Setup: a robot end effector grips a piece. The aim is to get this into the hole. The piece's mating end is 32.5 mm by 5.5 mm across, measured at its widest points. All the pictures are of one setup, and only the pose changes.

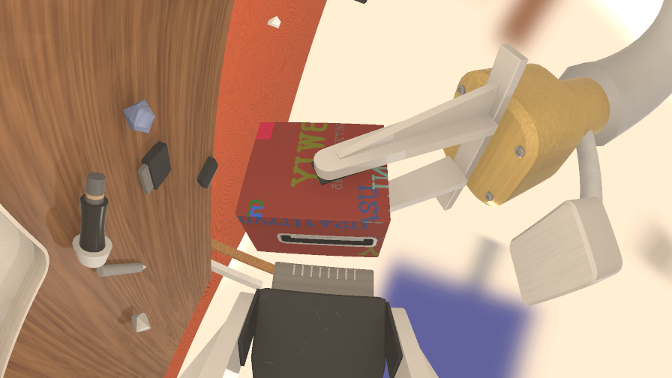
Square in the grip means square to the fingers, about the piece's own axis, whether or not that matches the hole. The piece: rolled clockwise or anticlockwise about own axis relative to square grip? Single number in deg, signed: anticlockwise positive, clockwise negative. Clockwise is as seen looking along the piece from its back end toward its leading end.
0
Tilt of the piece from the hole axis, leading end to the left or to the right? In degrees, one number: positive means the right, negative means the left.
0
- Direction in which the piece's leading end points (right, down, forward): [0.05, -0.83, 0.55]
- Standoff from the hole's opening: 11.4 mm

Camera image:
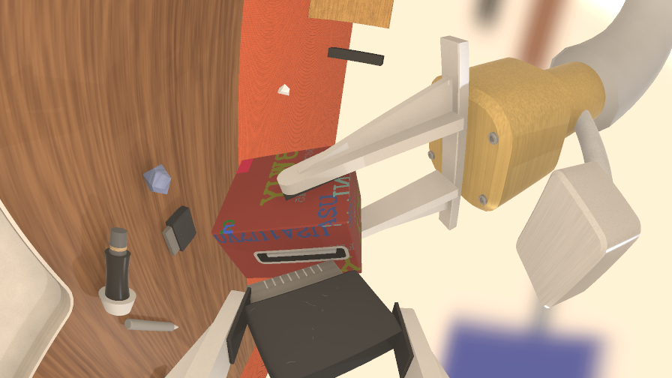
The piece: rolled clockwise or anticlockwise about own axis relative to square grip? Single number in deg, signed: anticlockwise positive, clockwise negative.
4
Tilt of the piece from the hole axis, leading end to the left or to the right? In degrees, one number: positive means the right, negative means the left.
-29
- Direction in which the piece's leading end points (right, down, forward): [-0.48, -0.47, 0.74]
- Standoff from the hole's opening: 8.8 mm

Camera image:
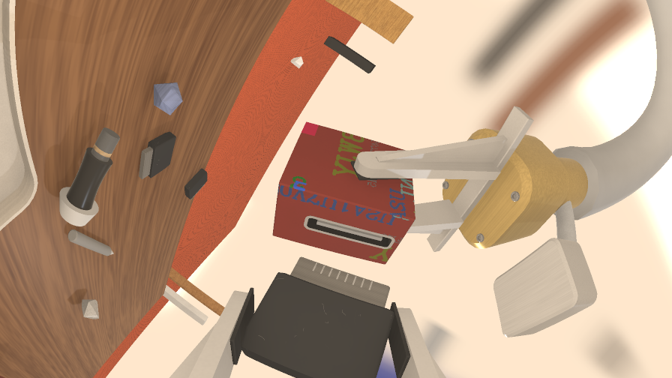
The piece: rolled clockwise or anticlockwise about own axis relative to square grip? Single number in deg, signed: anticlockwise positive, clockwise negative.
2
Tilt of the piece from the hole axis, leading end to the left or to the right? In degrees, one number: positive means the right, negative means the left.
11
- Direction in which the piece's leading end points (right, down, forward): [0.34, -0.61, 0.72]
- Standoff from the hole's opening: 19.0 mm

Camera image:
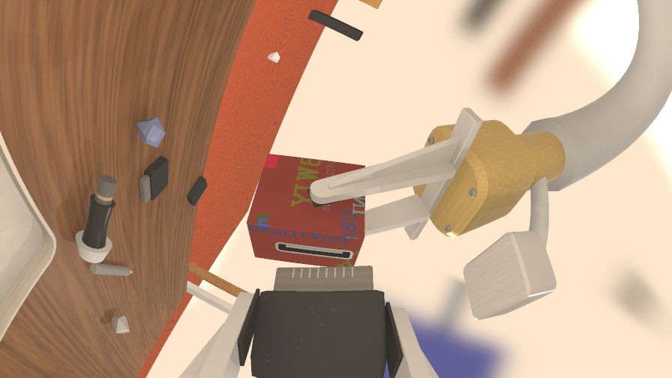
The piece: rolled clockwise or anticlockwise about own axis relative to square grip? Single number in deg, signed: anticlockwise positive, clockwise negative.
14
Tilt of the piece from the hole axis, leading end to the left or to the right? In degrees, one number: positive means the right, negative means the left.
-1
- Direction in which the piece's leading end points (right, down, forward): [0.04, -0.75, 0.66]
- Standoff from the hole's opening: 22.0 mm

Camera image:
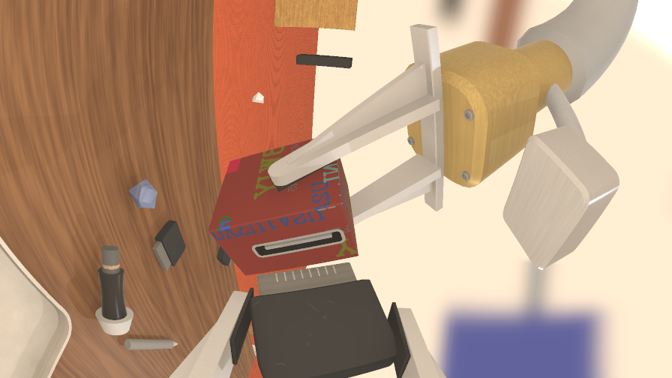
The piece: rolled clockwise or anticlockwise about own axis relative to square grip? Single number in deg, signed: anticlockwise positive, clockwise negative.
1
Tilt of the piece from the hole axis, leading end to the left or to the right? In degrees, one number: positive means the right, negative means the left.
-12
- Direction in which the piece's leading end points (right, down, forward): [-0.27, -0.61, 0.74]
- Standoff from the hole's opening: 12.4 mm

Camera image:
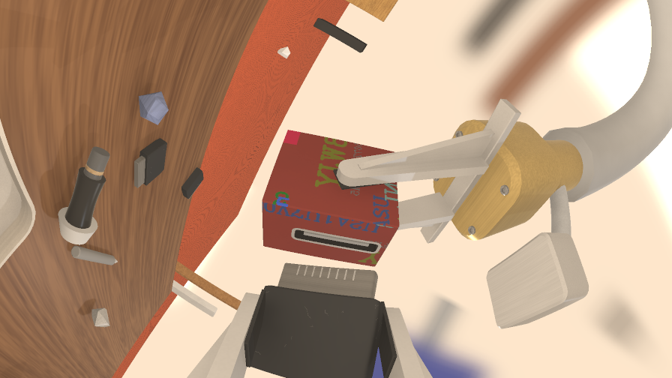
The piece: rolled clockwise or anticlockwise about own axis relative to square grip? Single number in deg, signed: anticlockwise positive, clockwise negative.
24
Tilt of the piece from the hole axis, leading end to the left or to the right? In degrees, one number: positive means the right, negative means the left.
6
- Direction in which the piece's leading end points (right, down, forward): [0.22, -0.79, 0.57]
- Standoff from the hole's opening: 17.5 mm

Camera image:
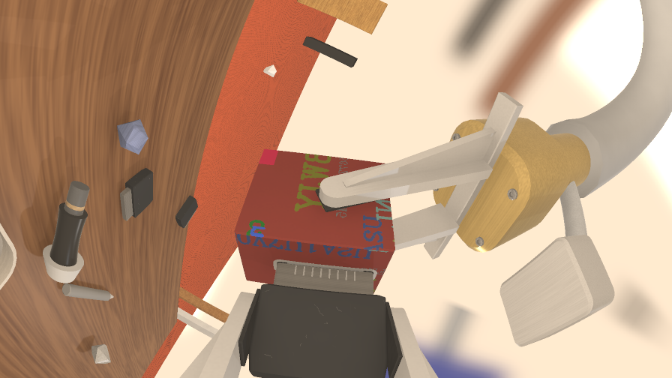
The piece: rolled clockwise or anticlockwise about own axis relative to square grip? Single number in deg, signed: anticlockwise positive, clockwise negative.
0
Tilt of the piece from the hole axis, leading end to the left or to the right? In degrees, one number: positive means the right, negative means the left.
0
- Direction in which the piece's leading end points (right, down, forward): [0.05, -0.70, 0.72]
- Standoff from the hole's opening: 0.2 mm

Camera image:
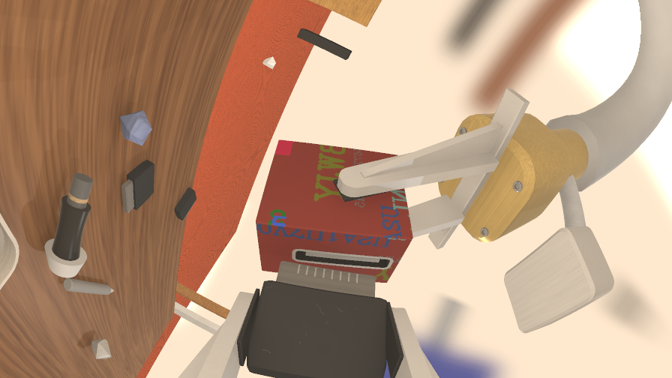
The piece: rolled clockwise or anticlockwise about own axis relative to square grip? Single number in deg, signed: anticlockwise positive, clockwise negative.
-2
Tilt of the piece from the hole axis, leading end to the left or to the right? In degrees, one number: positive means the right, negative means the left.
3
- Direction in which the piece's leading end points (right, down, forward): [0.09, -0.66, 0.74]
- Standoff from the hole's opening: 4.7 mm
